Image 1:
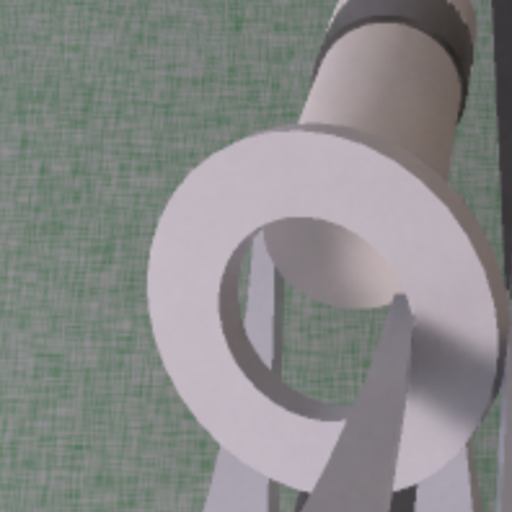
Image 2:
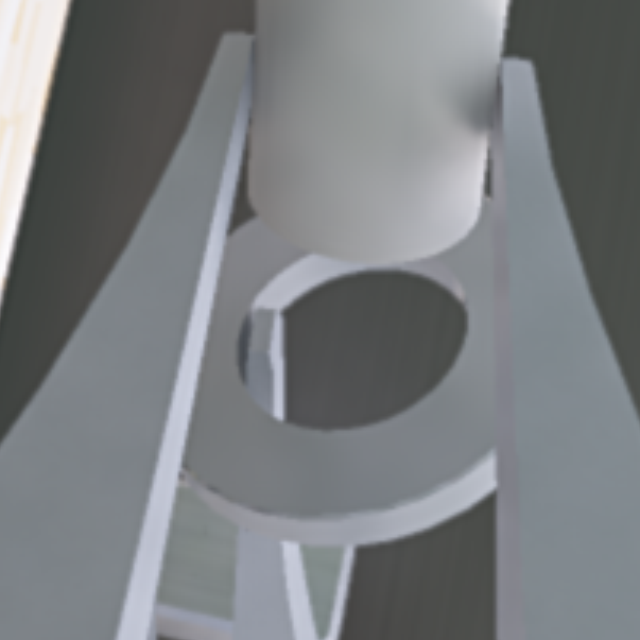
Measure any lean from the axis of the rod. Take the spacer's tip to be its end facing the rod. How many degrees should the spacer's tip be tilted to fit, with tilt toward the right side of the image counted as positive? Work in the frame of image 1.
-19°
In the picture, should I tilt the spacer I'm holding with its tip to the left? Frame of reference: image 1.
Yes
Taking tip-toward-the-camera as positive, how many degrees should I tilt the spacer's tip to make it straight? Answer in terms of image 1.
7 degrees
